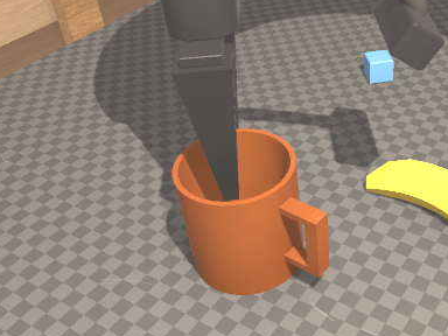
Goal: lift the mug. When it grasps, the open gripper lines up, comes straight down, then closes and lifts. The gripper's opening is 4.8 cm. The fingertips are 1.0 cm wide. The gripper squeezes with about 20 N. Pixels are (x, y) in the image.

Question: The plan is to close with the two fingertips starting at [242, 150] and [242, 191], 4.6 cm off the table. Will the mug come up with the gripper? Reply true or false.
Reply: true
